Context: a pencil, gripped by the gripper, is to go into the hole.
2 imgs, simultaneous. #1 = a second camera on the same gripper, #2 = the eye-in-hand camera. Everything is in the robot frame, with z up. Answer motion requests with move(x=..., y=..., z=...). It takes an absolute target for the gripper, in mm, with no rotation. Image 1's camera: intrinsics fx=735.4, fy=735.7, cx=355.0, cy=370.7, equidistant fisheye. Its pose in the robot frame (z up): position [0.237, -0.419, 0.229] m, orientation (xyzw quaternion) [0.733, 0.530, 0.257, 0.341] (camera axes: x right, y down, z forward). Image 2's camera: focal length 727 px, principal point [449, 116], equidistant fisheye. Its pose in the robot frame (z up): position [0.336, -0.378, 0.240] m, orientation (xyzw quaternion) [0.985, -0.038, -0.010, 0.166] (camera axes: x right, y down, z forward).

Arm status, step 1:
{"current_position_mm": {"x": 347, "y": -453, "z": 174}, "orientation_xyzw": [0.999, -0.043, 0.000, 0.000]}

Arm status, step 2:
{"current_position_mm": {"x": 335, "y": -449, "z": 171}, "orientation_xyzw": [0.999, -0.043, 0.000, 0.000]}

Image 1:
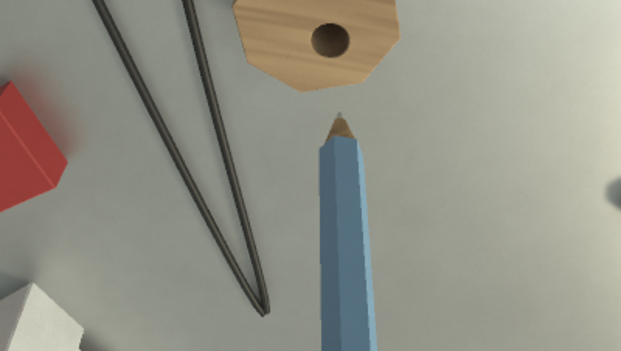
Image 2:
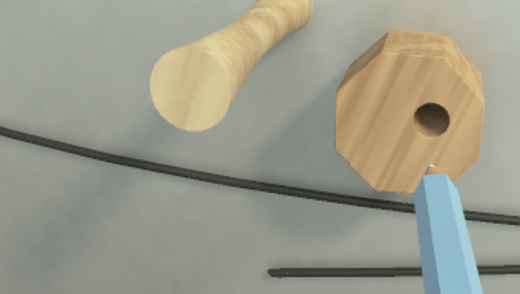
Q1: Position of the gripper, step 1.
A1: {"x": 347, "y": -453, "z": 174}
